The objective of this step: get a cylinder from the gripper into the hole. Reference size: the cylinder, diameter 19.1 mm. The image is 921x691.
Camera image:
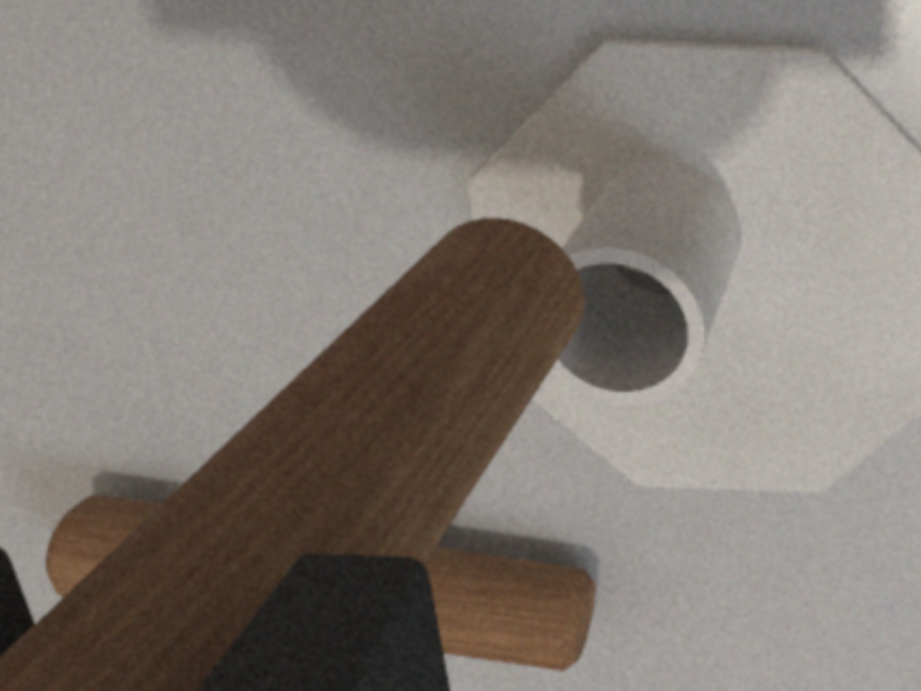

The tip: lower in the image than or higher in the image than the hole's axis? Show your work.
Tip at [511, 284], hole at [616, 329]
Gap along the axis ≈ 13.2 mm
Pushed straight in, it lands at [542, 244]
Its miss has a component of 86.0 px toward the top of the picture
Scale that way ≈ 6.81 px/mm
Offset = 86.0 / 6.81 = 12.6 mm
Answer: higher
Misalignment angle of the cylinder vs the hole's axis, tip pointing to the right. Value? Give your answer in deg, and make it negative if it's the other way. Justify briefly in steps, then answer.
Tip at [511, 284]
50 mm back along its center line: [315, 520]
If it were straight, that would be at [329, 522]
The difference has a component of 13.2 px to the left
At about 11.72 px/mm, that's 13.2 / 11.72 = 1.1 mm
Its back end leans asin(1.1 / 50) = 1° that way, so its tip points to the right
Answer: 1
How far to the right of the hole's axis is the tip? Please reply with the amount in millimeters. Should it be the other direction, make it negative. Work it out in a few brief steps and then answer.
Tip at [511, 284], hole at [616, 329]
Gap along the axis ≈ 13.2 mm
Pushed straight in, it lands at [542, 244]
Its miss has a component of 61.7 px to the left
Scale that way ≈ 7.39 px/mm
Offset = 61.7 / 7.39 = 8.3 mm
Answer: -8.3
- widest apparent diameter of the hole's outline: 147 px
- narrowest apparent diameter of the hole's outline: 124 px
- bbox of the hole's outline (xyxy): [544, 263, 688, 392]
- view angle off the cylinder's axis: 31 degrees
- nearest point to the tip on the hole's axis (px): [592, 374]
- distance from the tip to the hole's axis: 15.1 mm
